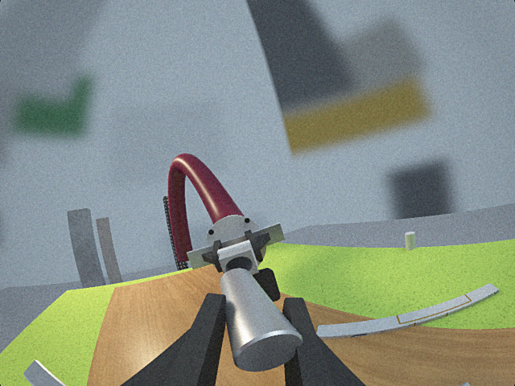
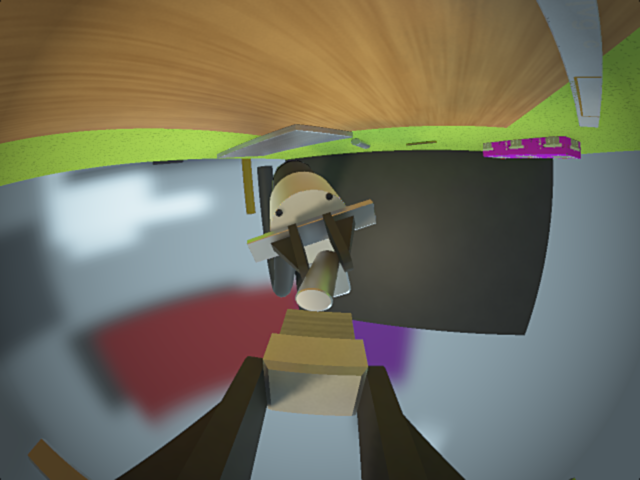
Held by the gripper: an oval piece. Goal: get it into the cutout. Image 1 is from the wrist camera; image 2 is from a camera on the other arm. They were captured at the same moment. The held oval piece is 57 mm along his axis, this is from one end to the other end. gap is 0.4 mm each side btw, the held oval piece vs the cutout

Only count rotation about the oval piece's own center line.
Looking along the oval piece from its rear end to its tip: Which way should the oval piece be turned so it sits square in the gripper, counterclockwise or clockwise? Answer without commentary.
clockwise
